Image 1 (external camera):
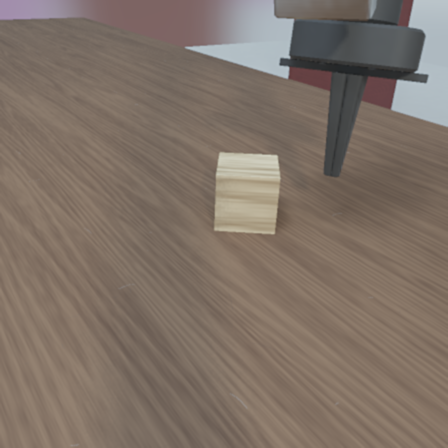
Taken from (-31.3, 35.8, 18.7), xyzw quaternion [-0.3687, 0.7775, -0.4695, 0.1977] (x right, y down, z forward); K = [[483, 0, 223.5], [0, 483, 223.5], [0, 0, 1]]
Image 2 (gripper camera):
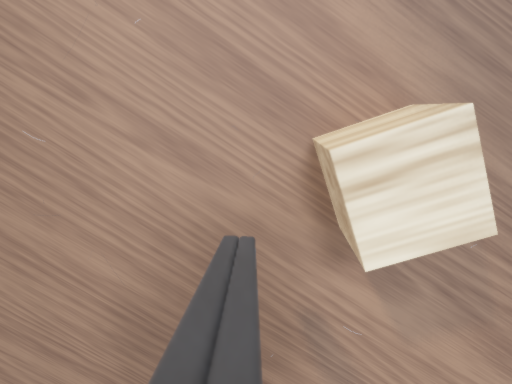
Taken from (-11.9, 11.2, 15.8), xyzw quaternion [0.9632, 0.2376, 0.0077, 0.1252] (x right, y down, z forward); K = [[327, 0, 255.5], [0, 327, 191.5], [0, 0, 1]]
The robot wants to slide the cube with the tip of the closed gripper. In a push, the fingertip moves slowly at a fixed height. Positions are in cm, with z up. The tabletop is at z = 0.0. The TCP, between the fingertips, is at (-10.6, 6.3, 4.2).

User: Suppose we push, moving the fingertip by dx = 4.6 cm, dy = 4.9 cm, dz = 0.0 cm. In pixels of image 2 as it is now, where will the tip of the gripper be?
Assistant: (414, 187)

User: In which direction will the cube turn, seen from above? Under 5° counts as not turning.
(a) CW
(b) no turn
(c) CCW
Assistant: b

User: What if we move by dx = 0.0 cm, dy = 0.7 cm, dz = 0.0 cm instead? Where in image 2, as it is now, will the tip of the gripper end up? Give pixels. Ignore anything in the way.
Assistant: (247, 226)

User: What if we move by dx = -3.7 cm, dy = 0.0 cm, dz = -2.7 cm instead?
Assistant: (171, 181)

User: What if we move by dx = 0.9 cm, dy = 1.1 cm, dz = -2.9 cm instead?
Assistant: (273, 205)

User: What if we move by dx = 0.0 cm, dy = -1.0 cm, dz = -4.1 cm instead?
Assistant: (238, 225)
